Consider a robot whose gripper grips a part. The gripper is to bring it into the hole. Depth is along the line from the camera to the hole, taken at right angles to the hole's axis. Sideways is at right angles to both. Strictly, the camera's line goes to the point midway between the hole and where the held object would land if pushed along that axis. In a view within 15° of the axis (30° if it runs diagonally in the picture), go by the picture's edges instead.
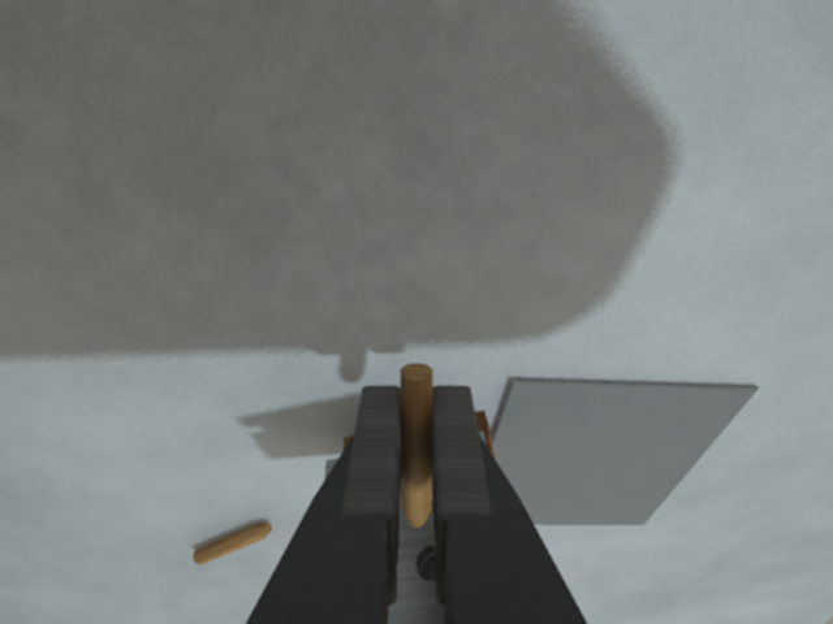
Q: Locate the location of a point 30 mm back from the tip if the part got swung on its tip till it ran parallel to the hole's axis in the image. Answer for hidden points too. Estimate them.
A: [360, 425]
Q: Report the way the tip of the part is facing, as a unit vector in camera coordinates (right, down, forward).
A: [0.00, 0.91, 0.42]
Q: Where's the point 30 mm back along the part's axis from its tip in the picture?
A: [416, 373]
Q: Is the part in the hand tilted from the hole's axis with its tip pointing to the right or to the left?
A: Left
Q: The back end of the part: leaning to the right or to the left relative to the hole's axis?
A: Right
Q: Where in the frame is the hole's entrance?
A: [432, 562]
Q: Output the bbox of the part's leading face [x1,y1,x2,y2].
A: [408, 514, 424, 527]
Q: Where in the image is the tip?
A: [416, 521]
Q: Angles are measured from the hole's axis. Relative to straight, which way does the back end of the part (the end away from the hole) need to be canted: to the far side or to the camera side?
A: Camera side
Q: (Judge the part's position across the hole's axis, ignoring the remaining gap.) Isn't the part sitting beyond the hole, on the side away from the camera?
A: Yes
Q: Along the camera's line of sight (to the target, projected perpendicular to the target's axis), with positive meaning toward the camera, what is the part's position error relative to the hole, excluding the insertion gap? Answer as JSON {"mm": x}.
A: {"mm": -5.0}
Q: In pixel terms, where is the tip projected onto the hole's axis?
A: [424, 549]
